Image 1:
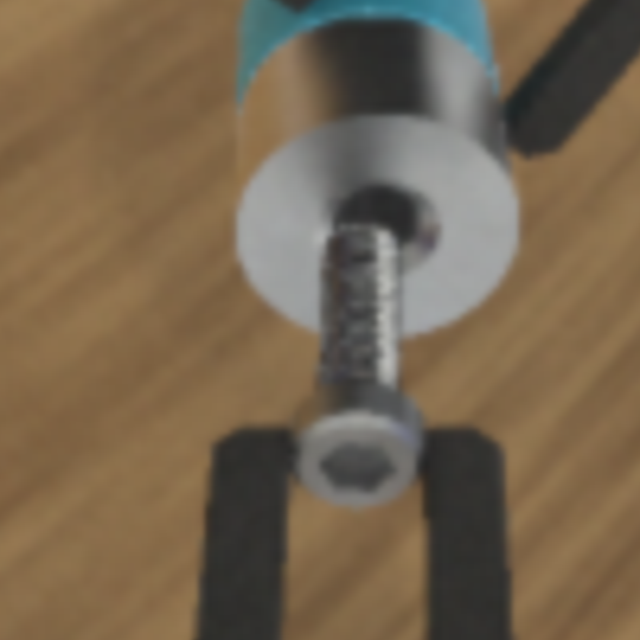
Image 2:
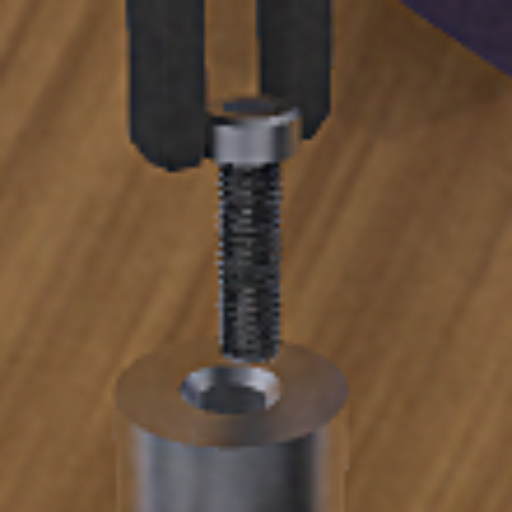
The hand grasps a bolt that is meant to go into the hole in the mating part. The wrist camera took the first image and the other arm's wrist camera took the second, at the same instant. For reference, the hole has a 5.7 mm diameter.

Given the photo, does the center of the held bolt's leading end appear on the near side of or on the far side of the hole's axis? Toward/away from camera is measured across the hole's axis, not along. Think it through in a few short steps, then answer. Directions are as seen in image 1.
Image 1: tip at (360, 250), hole at (378, 231)
Image 2: tip at (249, 352), hole at (231, 388)
Let g be the gap along the axis, d the offset away from image 1's camera, and s the offset to the right in image 1
s ≈ -1.2 mm
In image 1 it looks 1.2 mm out along the axis: 0.58 g + 0.81 d + 0.01 s = 1.2
In image 2 it looks 2.9 mm out along the axis: 0.87 g + 0.36 d - 0.33 s = 2.9
Solving: g = 3.2 mm, d = -0.8 mm
=> near side

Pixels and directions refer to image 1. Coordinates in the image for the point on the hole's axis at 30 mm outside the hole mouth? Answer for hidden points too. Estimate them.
(401, 540)

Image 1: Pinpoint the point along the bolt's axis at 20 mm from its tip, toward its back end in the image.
(357, 466)

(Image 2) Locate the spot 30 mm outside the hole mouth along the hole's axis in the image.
(229, 26)

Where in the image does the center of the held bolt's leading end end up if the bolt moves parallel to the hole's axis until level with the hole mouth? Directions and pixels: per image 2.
(249, 387)

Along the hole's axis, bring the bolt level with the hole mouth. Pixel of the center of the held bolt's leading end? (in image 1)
(359, 222)
